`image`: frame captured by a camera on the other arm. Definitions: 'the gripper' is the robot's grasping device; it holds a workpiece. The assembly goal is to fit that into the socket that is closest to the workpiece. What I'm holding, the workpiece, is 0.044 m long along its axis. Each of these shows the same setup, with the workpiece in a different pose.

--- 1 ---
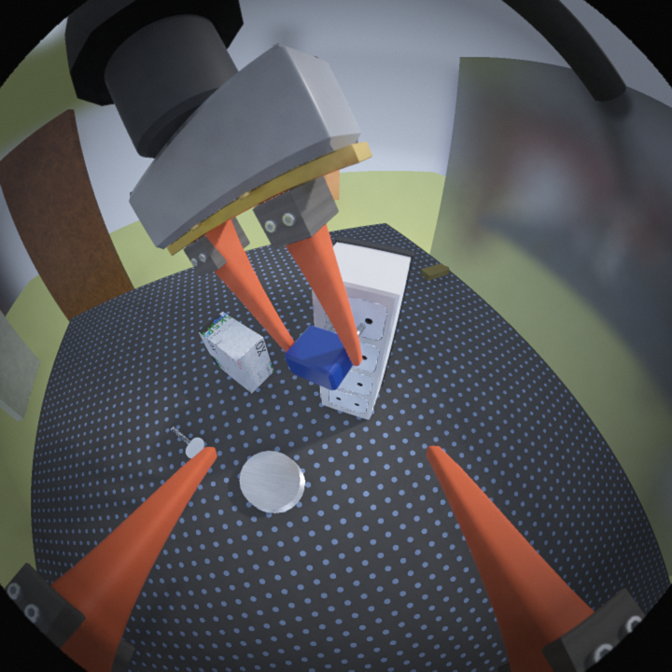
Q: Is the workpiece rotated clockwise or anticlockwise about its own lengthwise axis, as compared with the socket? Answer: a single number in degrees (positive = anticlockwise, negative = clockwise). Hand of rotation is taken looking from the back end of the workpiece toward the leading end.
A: 10
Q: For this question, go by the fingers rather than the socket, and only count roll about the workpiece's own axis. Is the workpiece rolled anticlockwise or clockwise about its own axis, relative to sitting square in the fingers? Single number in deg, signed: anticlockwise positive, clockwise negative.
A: -14
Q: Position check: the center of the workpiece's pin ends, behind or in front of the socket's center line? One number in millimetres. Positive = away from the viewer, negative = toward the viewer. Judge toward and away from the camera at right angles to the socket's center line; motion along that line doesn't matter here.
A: -1.5
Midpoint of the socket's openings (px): (354, 317)
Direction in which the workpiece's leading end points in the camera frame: [0.52, -0.66, 0.54]

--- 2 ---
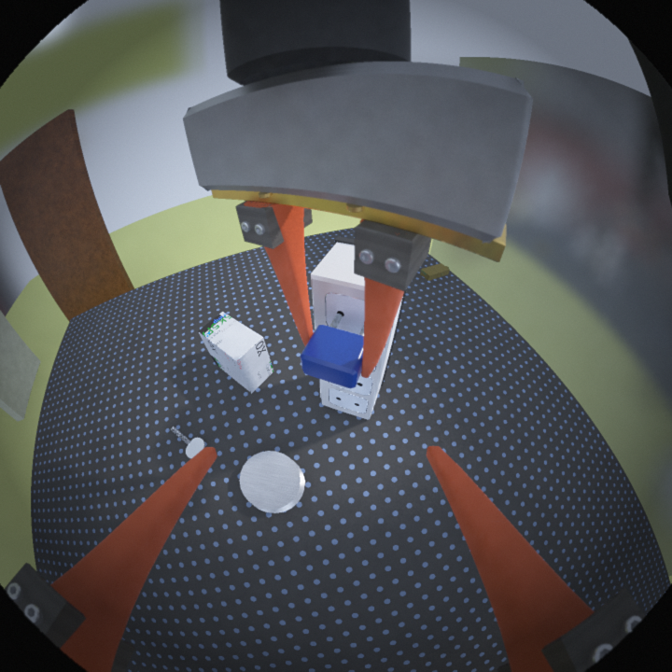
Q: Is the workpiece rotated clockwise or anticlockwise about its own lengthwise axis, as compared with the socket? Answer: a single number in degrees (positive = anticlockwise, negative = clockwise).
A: 0
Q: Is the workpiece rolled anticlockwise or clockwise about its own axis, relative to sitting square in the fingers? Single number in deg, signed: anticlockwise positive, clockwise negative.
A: -1
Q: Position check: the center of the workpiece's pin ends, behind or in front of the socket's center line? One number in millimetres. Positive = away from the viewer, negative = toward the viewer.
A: -0.3
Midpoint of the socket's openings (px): (354, 317)
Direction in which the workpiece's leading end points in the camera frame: [0.35, -0.69, 0.63]

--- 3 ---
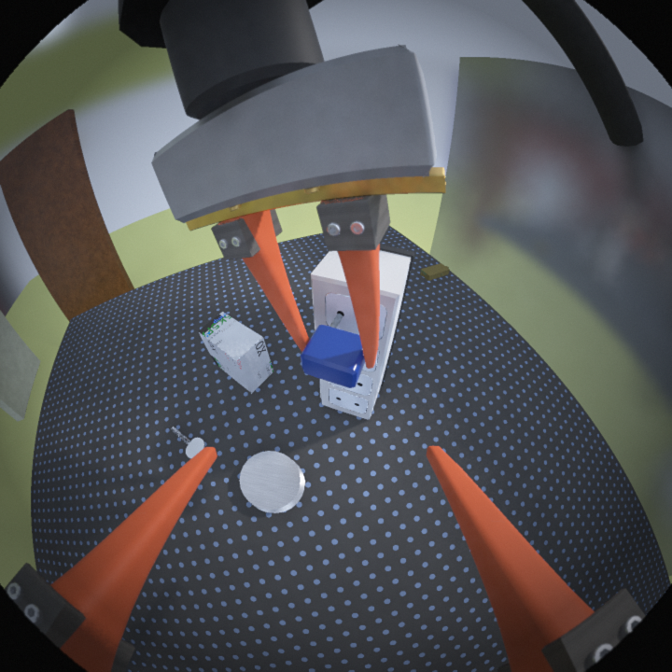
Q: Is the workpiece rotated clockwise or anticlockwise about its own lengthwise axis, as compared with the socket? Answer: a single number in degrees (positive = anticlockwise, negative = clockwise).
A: 0
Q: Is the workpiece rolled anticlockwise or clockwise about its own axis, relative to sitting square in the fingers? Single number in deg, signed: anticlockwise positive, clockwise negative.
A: -13
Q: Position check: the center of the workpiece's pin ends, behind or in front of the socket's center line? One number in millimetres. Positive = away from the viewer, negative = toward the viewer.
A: 0.4
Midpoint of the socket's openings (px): (354, 317)
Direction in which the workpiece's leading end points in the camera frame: [0.36, -0.69, 0.63]

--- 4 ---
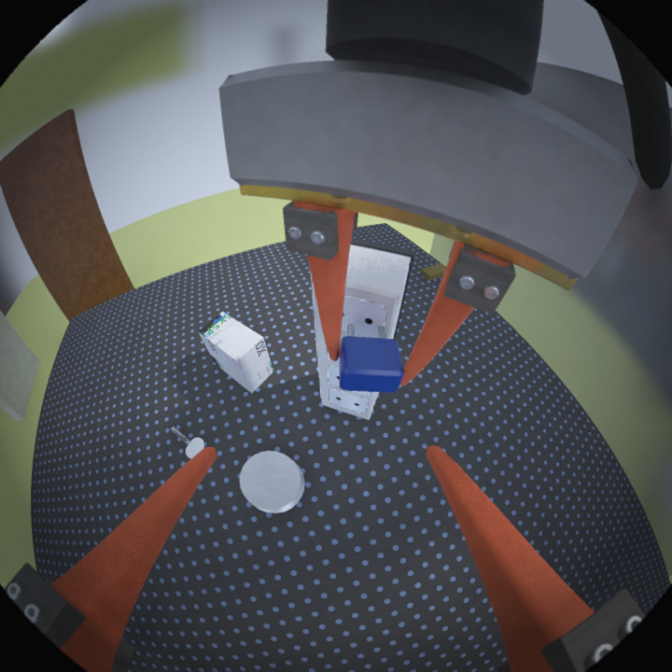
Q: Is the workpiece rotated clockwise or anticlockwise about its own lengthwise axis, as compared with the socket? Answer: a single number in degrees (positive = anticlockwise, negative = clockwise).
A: -3
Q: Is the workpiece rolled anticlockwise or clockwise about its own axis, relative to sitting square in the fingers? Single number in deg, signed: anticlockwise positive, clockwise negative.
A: 1
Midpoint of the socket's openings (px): (354, 317)
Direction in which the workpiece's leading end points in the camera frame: [0.01, -0.67, 0.74]
